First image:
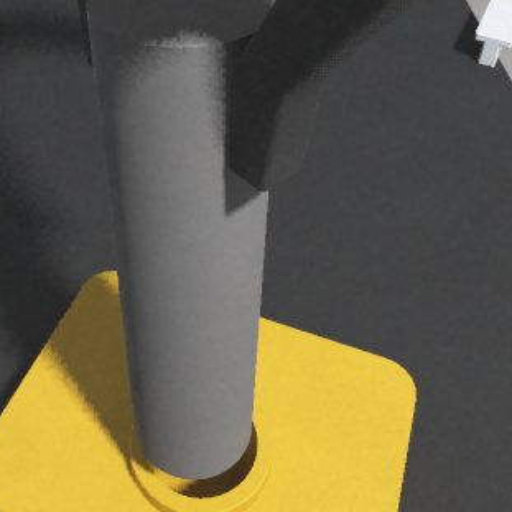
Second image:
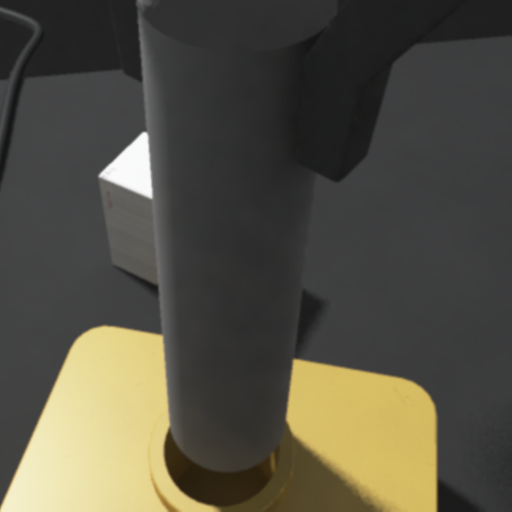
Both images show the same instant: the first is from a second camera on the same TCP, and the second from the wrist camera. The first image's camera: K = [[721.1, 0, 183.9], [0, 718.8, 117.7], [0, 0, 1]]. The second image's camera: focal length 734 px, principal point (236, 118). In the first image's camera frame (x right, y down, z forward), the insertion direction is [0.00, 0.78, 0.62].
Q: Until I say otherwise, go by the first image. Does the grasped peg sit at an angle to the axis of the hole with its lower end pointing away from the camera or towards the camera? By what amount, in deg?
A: 1° towards
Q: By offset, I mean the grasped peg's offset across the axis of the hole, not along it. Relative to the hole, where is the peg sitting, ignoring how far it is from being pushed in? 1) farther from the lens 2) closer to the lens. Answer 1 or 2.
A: 2
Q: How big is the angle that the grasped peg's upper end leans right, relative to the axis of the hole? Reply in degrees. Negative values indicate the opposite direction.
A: -1
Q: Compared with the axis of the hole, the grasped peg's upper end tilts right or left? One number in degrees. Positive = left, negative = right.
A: 1
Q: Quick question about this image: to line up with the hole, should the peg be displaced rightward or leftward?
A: It should be displaced rightward.
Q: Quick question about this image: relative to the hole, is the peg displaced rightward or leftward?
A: It's displaced leftward.
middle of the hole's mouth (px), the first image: (200, 439)
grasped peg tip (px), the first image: (193, 421)
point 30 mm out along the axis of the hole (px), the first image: (202, 379)
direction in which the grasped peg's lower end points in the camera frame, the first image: [0.02, 0.79, 0.61]
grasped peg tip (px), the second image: (227, 413)
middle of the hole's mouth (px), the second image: (221, 446)
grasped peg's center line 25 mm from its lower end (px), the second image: (228, 359)
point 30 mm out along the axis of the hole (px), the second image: (219, 385)
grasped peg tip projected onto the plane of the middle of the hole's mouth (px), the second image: (228, 438)
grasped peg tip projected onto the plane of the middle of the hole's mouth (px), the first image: (193, 446)
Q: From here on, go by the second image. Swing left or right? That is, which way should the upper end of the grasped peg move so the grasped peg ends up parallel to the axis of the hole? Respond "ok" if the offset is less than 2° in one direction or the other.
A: ok
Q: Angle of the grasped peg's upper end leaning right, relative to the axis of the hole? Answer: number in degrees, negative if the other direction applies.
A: 1
